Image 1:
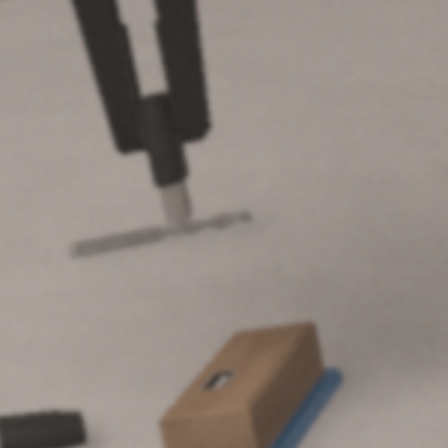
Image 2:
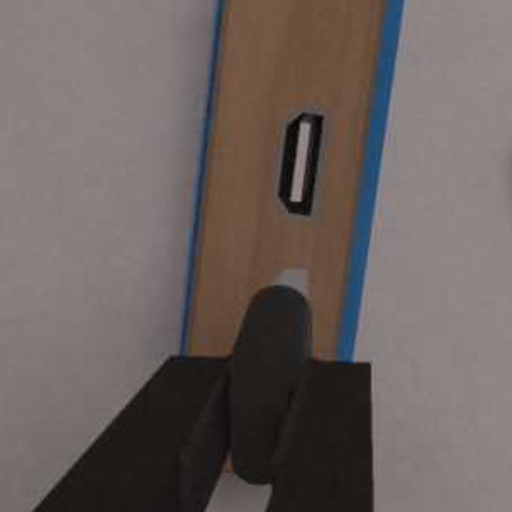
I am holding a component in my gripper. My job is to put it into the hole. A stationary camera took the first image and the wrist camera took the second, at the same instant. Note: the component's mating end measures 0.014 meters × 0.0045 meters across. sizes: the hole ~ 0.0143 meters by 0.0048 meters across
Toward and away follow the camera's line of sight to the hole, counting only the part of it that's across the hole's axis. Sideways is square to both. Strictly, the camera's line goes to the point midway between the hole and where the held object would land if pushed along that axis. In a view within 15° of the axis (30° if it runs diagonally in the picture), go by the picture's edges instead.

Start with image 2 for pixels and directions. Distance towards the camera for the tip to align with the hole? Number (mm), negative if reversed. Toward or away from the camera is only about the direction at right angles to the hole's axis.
+9.3
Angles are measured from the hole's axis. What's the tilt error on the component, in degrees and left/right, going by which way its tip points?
2° left
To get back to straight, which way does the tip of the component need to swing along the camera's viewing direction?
Away from the camera
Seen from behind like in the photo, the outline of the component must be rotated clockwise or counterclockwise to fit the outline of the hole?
clockwise
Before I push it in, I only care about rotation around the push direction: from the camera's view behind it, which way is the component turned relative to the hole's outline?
Counterclockwise
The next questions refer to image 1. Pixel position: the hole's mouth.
(219, 379)
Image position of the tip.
(181, 219)
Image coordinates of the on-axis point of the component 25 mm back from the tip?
(156, 111)
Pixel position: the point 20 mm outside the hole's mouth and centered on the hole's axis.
(201, 294)
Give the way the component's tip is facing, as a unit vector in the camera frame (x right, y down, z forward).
[0.21, 0.95, 0.23]
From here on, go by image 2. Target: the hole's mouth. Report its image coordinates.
(299, 163)
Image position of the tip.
(288, 324)
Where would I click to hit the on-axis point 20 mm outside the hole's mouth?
(280, 198)
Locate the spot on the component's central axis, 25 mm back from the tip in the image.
(263, 410)
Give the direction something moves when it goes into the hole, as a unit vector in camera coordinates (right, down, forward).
[-0.05, -0.29, 0.96]
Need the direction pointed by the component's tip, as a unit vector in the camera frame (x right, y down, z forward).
[-0.07, -0.33, 0.94]
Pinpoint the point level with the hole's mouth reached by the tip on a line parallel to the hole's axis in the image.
(320, 244)
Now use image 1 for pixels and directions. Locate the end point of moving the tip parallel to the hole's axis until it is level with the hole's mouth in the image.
(212, 369)
